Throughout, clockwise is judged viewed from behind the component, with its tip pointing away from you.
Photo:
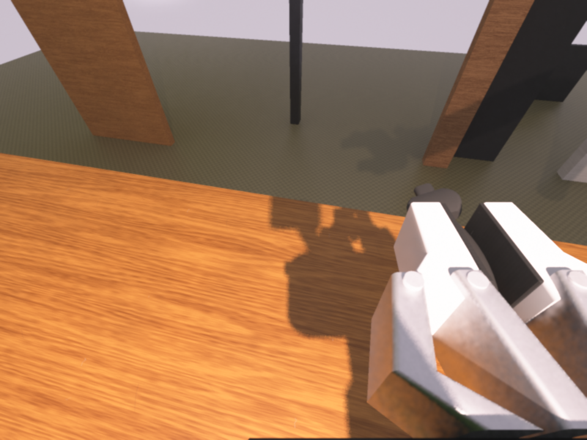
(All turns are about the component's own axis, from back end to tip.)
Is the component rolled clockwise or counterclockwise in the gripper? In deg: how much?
counterclockwise, 25°
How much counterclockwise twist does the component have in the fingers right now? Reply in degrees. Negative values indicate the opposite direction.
25
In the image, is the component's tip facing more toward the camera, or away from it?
away
